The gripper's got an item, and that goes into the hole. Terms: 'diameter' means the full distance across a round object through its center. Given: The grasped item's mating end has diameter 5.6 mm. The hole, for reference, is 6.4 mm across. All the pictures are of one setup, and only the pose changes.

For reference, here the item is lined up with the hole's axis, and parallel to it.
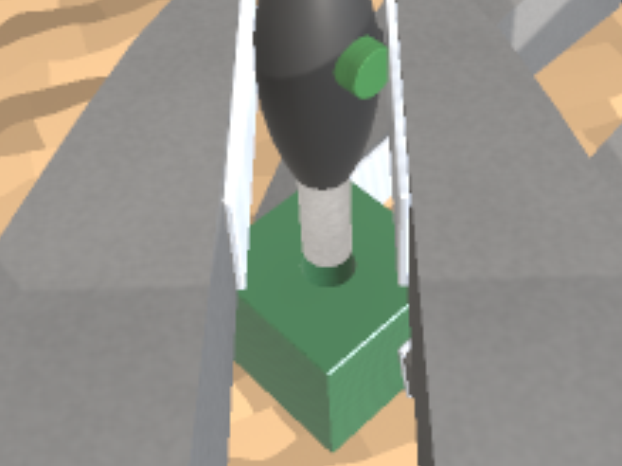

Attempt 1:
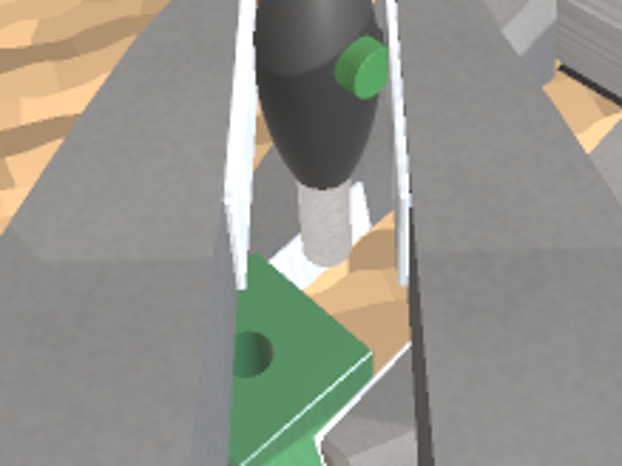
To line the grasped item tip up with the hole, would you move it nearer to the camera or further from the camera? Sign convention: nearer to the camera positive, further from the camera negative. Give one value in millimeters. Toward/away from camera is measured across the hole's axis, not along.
2.7
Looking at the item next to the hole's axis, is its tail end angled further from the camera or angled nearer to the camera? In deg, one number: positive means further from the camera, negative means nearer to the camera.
0
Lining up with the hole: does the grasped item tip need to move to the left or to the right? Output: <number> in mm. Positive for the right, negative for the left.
-10.3
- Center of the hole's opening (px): [247, 354]
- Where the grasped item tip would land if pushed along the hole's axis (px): [331, 325]
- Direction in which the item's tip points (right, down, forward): [0.03, 0.75, 0.66]
